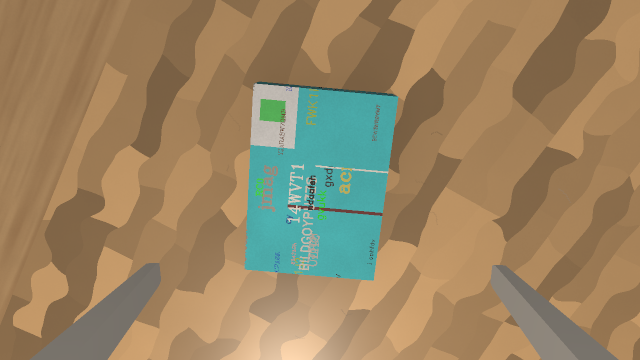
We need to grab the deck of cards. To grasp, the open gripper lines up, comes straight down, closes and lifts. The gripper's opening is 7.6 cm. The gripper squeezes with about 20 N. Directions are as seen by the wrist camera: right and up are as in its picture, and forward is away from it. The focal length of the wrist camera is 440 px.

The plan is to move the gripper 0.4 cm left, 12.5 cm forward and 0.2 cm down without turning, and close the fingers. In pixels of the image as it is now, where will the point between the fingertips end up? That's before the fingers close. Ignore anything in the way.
[313, 225]

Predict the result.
It's held firmly, and lifts cleanly.
